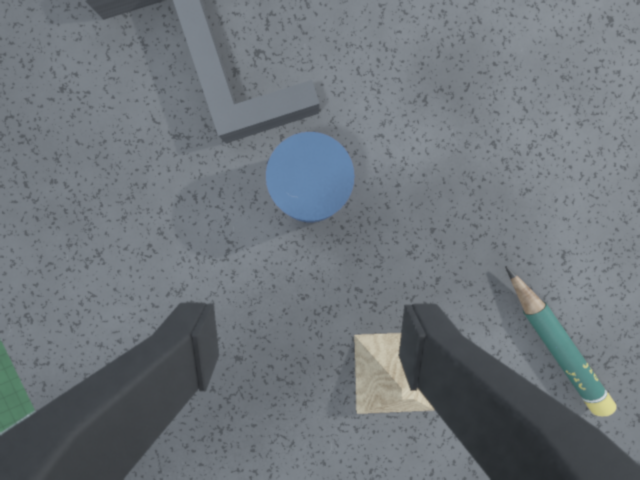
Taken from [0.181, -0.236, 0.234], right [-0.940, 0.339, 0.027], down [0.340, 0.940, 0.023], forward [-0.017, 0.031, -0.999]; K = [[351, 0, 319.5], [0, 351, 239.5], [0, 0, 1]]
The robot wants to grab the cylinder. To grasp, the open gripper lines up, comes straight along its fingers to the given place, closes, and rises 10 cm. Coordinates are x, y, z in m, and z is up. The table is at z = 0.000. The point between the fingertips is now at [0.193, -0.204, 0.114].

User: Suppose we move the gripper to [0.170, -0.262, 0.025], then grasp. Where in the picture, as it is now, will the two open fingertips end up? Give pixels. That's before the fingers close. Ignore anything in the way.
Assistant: [258, 182] and [365, 184]

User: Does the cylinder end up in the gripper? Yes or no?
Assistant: Yes

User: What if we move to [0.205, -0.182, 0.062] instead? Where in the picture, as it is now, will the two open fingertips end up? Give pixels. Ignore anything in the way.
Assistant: [237, 351] and [365, 351]

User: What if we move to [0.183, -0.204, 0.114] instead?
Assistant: [242, 320] and [425, 321]
